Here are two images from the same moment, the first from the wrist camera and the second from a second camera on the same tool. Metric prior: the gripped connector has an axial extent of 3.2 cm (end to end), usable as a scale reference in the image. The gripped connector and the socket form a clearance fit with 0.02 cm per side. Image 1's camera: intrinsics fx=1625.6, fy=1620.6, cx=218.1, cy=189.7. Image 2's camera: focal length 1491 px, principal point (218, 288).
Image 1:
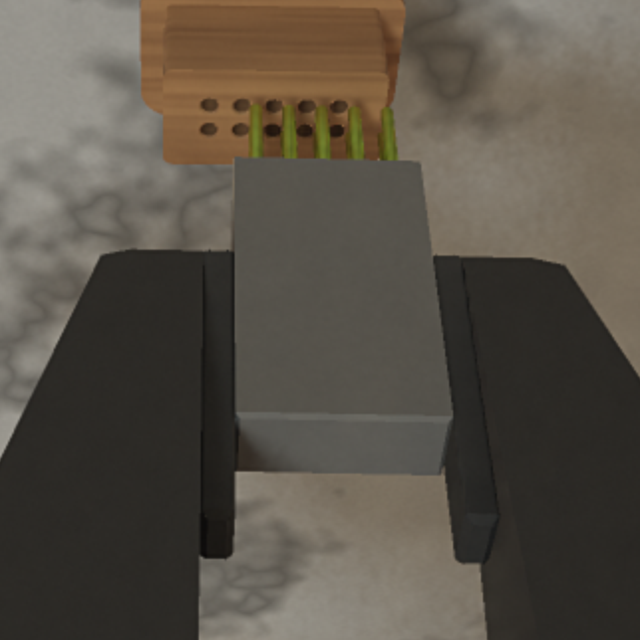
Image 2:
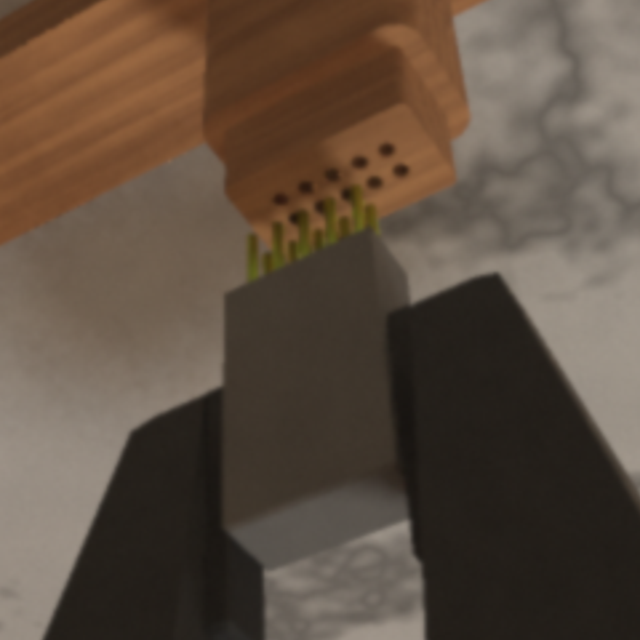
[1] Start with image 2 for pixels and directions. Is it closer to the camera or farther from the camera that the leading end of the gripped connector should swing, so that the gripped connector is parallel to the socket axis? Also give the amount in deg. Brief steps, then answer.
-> If it were straight, the gripped connector would be seen about 41° from end-on
It's seen about 41° from end-on
Its tail end leans 41 - 41 = 0°
Answer: 0°

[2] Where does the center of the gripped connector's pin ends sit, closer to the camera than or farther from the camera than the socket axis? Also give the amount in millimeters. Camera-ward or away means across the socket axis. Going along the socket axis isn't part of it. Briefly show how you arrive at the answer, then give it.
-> Image 2: leading end at (310, 222), socket at (340, 186)
Image 1: leading end at (320, 122), socket at (273, 119)
Let g be the gap along the axis, d the offset away from image 2's camera, and s the offset to the right in image 2
s ≈ -2.6 mm
In image 2 it looks 2.9 mm out along the axis: 0.64 g + 0.77 d + 0.01 s = 2.9
In image 1 it looks 0.4 mm out along the axis: 0.66 g - 0.64 d - 0.4 s = 0.4
Solving: g = 1.5 mm, d = 2.6 mm
Answer: farther, 2.6 mm

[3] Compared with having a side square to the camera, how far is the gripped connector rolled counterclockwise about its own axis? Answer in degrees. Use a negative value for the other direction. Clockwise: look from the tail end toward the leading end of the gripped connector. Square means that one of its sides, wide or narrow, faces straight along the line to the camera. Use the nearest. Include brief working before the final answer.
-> Across its leading end, its midline runs from (255, 248) to (368, 195)
Square to the camera, that would run from (245, 226) to (376, 218)
So it's rolled about 28° counterclockwise
Answer: 28

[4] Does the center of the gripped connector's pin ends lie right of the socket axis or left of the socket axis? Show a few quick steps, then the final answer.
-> Leading end at (310, 222), socket at (340, 186)
Gap along the axis ≈ 1.5 mm
Pushed straight in, it lands at (310, 211)
Its miss has a component of 31.2 px left
Scale that way ≈ 11.8 px/mm
Offset = 31.2 / 11.8 = 2.6 mm
Answer: left
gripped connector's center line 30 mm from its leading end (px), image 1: (339, 426)
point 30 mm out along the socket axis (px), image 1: (288, 417)
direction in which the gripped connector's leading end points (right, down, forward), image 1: [0.00, -0.69, 0.73]
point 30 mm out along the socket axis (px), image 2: (359, 461)
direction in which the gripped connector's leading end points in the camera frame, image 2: [0.00, -0.69, 0.73]
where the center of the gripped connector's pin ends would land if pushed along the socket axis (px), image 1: (319, 110)

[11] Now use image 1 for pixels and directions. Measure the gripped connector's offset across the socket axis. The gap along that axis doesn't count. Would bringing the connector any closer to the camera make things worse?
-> Yes
